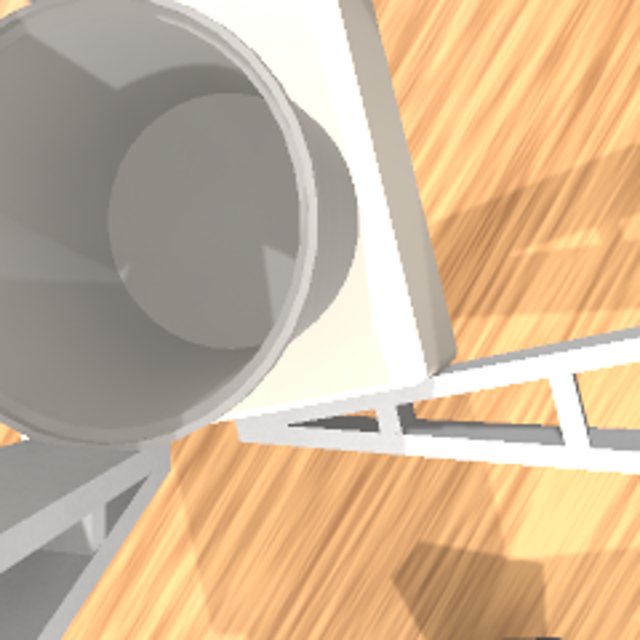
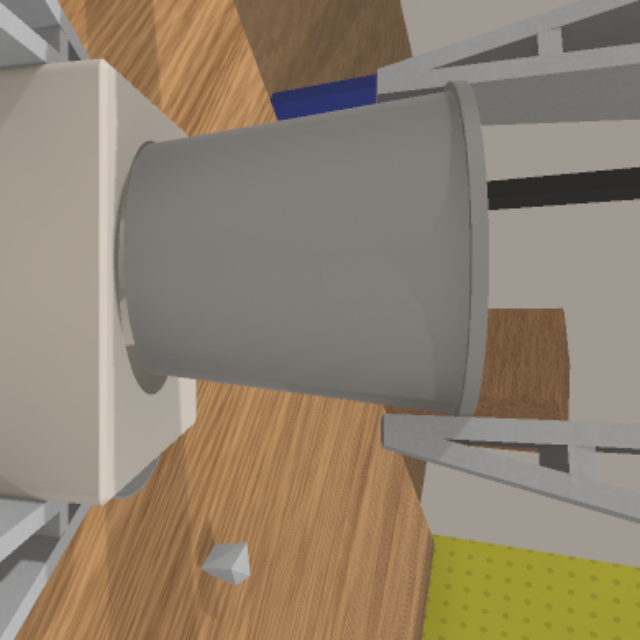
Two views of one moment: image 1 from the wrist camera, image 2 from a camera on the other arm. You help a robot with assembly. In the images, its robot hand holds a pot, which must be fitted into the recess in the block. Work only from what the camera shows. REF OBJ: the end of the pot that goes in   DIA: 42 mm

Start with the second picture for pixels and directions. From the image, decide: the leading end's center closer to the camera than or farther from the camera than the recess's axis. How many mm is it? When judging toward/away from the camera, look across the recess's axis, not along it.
Closer, 6.2 mm
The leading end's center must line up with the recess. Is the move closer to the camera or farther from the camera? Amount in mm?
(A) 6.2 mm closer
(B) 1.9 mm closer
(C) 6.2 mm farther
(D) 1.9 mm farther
C
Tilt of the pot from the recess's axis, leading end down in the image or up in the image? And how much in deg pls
Down, 1 degree
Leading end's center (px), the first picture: (226, 220)
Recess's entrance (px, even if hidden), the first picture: (192, 221)
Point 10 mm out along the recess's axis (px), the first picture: (169, 220)
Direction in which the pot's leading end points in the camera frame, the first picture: [0.37, 0.00, 0.93]
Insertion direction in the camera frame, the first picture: [0.38, 0.01, 0.93]
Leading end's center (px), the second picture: (157, 259)
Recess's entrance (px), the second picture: (155, 268)
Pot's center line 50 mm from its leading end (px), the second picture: (455, 253)
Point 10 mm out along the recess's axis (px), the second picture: (207, 267)
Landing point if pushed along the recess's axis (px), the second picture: (147, 259)
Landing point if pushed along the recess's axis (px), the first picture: (230, 221)
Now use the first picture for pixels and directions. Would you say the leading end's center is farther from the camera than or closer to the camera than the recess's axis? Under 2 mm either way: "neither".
Closer
